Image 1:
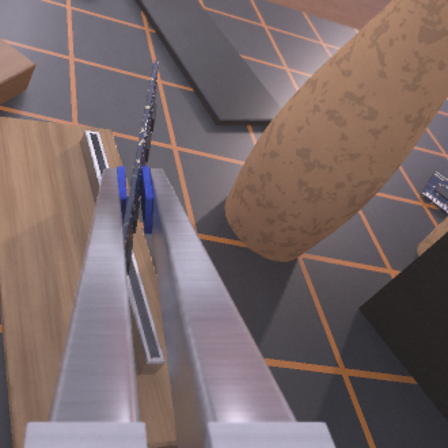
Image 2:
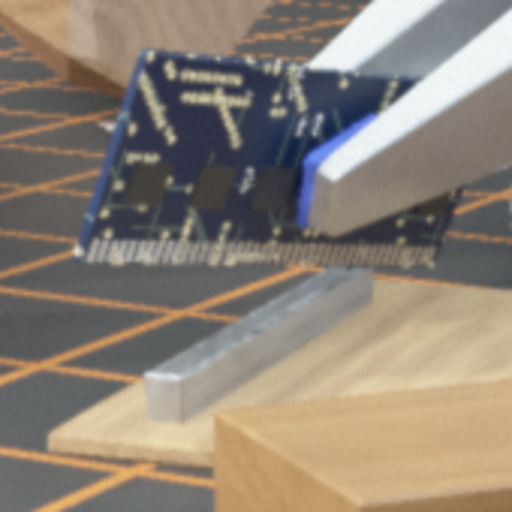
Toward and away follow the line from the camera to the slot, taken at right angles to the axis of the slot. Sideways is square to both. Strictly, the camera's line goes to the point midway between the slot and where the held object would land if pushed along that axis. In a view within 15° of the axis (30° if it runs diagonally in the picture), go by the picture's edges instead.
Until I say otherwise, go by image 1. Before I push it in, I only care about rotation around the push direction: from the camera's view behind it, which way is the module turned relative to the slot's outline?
Clockwise

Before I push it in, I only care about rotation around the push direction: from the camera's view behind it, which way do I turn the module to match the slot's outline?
Counterclockwise

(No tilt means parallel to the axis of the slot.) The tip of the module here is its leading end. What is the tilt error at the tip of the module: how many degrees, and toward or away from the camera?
14.4° away from the camera

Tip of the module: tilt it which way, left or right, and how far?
15.6° to the left

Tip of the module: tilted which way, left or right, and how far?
15.6° to the right

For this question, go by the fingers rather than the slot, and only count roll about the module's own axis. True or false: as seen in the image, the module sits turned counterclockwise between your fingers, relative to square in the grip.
False

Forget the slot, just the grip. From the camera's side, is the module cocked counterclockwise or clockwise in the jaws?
clockwise

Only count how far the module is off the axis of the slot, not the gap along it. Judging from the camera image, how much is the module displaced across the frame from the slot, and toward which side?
3 mm toward the right

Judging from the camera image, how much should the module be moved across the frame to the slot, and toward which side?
3 mm toward the left

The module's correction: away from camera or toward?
Away from the camera.
